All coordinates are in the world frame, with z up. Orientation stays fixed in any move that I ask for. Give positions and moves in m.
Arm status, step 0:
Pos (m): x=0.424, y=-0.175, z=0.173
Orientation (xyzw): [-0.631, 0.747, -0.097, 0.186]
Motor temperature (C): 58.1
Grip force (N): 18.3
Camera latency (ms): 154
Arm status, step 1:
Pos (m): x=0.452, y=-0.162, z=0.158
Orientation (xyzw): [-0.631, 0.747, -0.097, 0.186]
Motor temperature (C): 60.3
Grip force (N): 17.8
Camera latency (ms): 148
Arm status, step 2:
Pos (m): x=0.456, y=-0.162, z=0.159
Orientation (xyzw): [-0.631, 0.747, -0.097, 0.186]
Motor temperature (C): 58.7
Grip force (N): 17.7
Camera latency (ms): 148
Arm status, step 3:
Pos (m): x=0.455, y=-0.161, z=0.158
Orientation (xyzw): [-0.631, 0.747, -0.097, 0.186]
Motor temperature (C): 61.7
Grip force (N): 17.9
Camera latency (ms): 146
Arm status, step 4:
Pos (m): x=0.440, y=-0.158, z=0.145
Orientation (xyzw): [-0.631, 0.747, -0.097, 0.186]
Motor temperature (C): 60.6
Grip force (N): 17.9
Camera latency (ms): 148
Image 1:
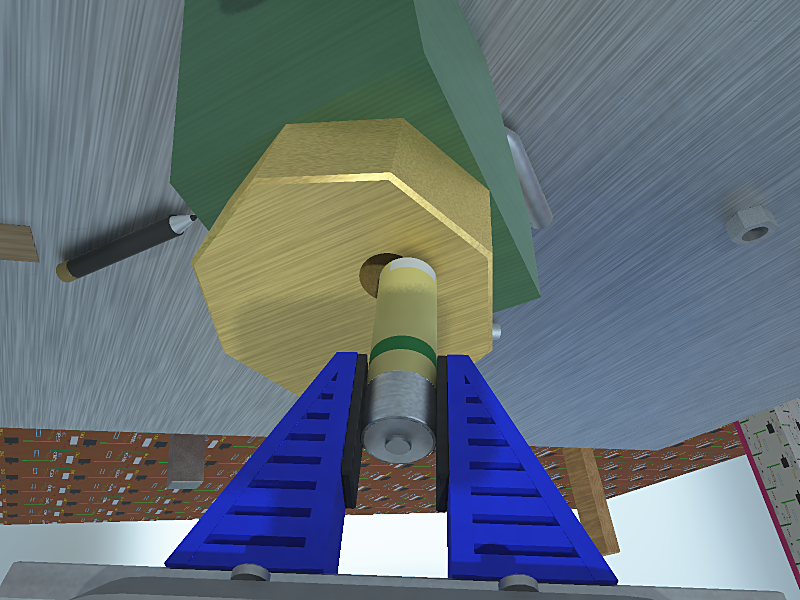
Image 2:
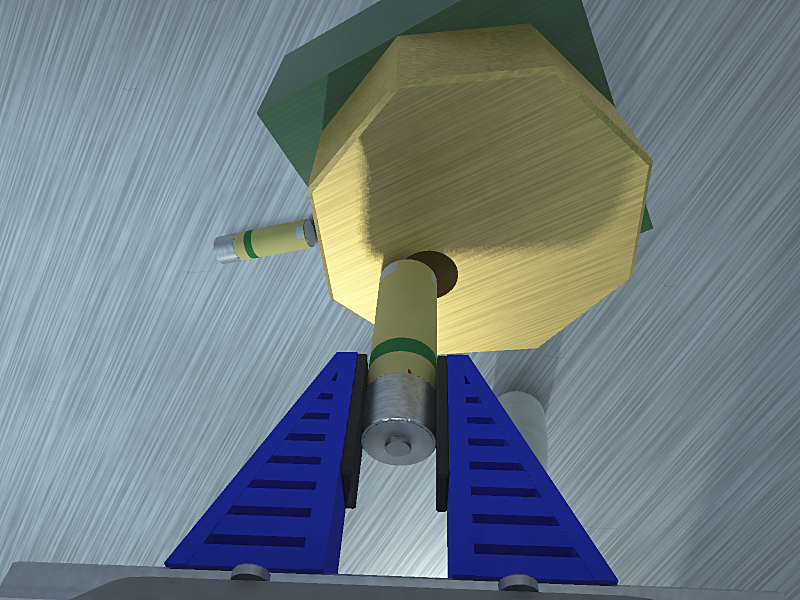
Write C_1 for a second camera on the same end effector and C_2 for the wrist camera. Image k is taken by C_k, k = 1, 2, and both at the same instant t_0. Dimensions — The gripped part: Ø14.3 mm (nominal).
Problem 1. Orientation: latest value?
[-0.631, 0.747, -0.097, 0.186]
